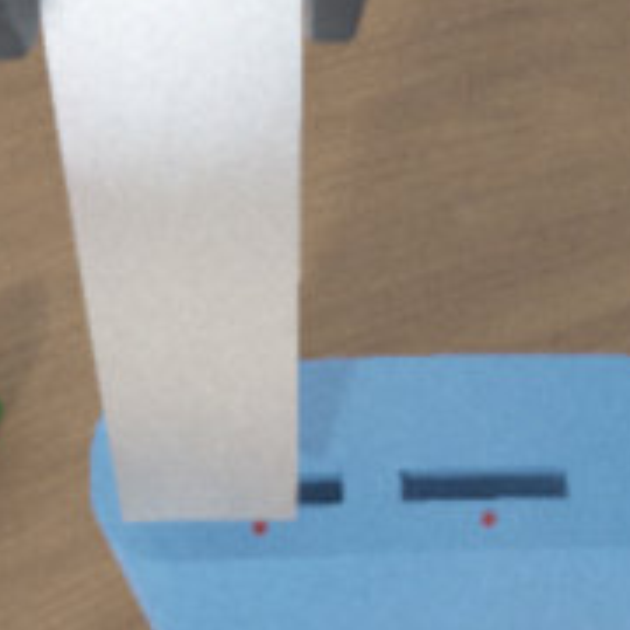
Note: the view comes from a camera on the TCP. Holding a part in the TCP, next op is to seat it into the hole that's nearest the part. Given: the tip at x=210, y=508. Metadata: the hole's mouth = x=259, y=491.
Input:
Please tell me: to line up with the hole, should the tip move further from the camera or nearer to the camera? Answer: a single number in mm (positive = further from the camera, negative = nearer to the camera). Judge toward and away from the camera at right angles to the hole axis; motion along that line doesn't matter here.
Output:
3

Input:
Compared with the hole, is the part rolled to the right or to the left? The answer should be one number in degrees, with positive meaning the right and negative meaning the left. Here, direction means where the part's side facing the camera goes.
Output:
-2

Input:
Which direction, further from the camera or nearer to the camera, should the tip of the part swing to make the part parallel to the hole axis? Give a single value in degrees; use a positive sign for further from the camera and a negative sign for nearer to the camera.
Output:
16

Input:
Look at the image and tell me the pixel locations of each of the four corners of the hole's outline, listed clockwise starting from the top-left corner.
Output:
x=174, y=480, x=343, y=471, x=345, y=504, x=174, y=513

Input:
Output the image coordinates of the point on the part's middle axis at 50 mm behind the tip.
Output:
x=182, y=151

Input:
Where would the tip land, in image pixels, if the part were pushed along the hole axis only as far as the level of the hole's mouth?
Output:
x=214, y=526

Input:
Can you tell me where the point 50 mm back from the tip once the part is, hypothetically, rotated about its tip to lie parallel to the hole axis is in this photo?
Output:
x=145, y=263

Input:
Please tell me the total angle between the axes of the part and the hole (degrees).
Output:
17°
